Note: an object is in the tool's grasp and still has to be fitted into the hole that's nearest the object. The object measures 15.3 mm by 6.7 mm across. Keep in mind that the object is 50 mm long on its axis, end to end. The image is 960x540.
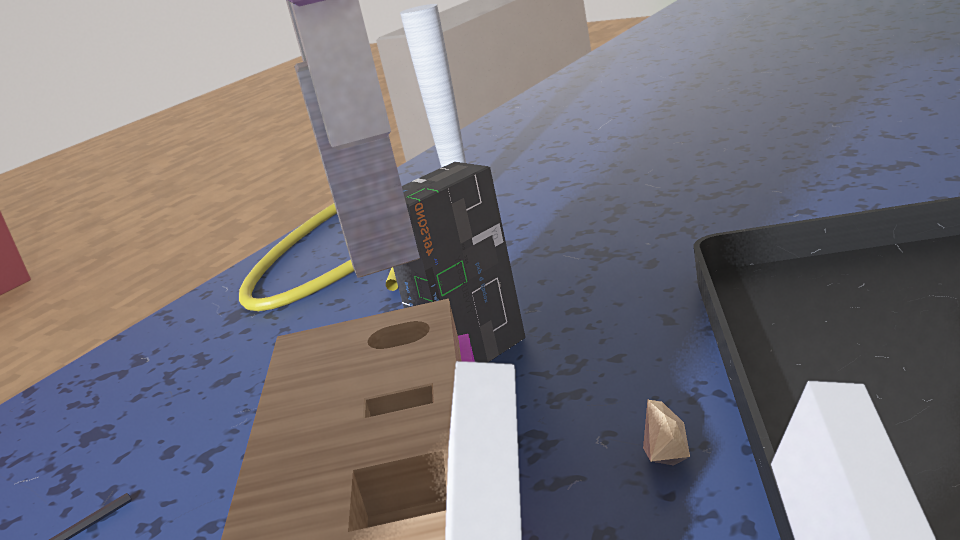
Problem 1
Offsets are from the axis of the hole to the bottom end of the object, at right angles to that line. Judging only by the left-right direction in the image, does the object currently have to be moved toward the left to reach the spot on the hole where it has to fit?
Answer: Yes
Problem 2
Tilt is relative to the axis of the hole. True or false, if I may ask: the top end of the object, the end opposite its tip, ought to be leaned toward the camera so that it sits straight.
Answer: False
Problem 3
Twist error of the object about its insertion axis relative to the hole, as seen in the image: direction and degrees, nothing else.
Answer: counterclockwise 11.5°
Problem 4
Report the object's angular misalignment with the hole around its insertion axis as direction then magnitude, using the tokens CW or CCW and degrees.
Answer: CCW 11.5
